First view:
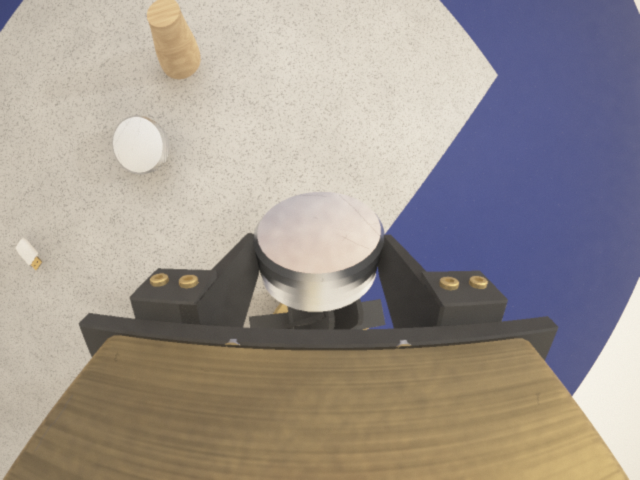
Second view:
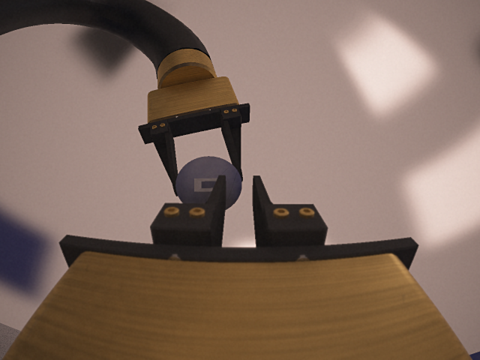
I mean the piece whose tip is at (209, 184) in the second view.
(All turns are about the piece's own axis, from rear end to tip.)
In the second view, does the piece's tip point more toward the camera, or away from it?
Toward
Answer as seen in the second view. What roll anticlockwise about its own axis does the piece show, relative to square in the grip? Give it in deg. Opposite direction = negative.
-11
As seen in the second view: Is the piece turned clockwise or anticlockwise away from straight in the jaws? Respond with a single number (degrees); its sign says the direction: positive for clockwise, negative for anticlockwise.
11
